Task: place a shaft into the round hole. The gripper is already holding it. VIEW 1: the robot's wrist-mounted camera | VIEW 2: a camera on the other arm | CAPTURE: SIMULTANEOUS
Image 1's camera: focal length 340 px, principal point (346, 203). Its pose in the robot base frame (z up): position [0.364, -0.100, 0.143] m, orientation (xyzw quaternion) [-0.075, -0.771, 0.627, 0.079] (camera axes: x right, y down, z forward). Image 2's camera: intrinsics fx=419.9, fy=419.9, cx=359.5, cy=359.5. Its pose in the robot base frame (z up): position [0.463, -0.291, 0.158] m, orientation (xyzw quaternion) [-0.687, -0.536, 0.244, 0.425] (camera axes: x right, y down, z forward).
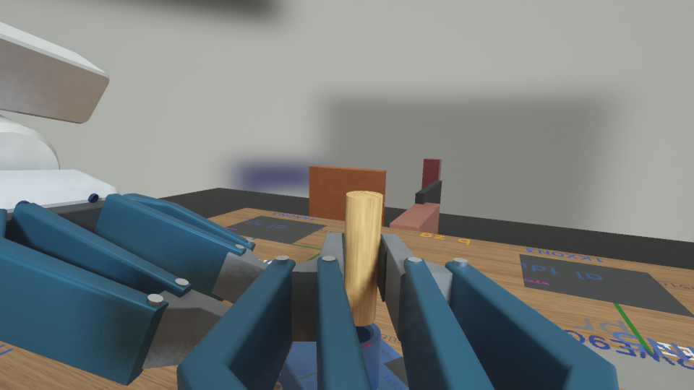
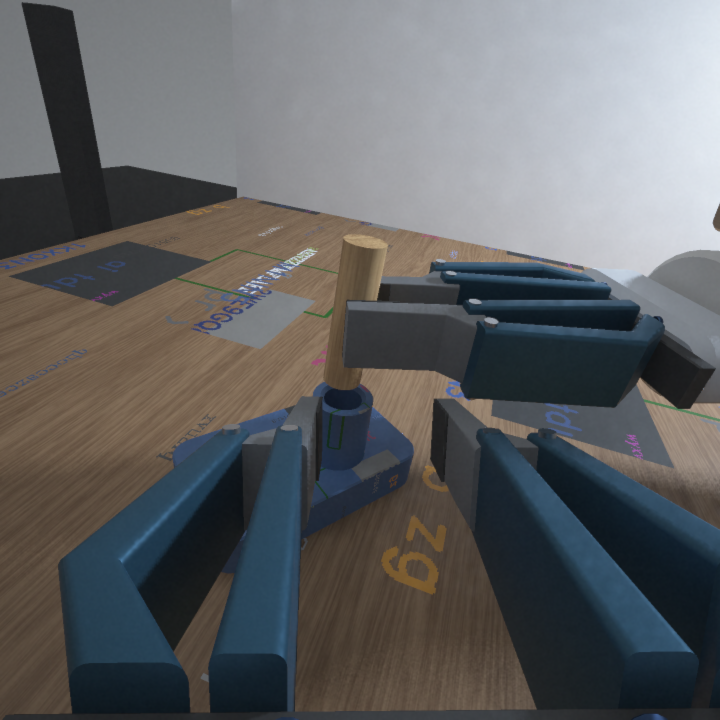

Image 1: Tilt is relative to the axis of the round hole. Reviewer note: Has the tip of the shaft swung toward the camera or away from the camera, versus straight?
The tip has swung 3° away from the camera.
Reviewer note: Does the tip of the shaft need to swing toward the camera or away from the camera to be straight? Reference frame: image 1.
The tip needs to swing 3° toward the camera.
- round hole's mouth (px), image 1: (353, 331)
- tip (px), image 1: (358, 316)
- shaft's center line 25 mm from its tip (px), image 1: (361, 267)
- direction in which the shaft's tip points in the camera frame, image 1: [-0.03, 0.97, 0.24]
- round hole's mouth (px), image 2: (343, 395)
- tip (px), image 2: (341, 379)
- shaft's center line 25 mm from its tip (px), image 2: (350, 326)
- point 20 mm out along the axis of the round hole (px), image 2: (348, 355)
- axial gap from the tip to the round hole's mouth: 7 mm
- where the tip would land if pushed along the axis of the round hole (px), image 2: (340, 392)
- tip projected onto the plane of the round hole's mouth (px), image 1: (358, 329)
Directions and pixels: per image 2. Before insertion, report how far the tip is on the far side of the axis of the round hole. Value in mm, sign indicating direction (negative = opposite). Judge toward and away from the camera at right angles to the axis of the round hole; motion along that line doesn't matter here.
+2
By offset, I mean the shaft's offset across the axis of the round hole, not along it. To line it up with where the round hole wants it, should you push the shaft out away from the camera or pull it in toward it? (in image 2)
Pull in
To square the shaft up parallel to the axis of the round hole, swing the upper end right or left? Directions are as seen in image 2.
left
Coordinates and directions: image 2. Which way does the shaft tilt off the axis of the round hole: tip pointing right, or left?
left
